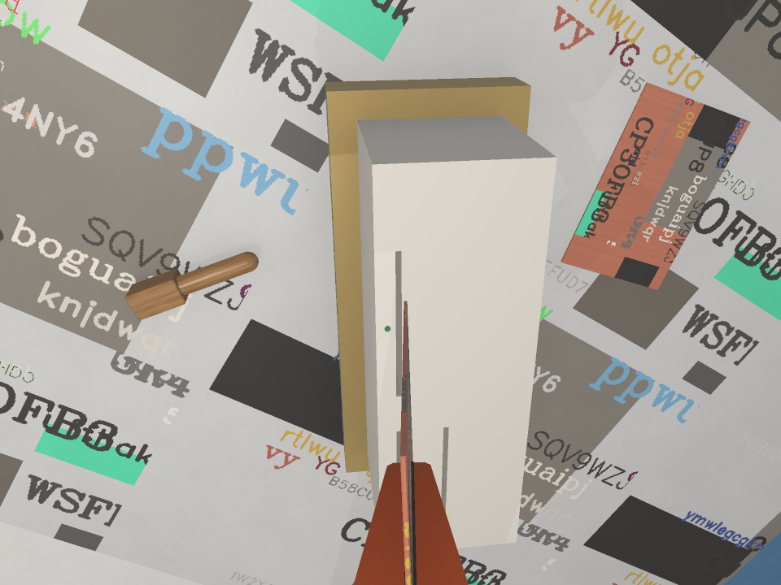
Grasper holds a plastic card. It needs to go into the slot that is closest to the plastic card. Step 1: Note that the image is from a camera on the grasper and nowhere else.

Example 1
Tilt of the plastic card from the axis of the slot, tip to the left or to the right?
Right
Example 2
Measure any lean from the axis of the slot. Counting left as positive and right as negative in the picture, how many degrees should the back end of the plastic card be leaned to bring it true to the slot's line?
-5°
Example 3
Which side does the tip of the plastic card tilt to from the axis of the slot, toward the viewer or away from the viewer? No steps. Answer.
Away
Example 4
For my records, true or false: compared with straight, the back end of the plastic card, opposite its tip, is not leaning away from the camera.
True
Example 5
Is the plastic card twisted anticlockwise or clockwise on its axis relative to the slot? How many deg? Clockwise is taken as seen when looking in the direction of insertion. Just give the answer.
Anticlockwise, 1°
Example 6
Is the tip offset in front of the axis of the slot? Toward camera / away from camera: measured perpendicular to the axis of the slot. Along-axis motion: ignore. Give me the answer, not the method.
Yes
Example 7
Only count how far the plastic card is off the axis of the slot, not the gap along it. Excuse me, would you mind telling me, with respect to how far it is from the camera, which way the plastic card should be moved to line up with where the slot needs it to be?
Farther from the camera
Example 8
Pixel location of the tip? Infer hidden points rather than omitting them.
(409, 394)
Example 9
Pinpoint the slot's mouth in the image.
(398, 327)
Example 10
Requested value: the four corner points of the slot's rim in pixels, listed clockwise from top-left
(395, 252), (401, 252), (401, 395), (396, 395)
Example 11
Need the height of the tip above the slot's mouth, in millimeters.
38.9 mm
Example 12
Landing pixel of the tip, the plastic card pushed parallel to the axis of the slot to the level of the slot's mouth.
(392, 326)
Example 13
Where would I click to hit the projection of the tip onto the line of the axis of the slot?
(416, 395)
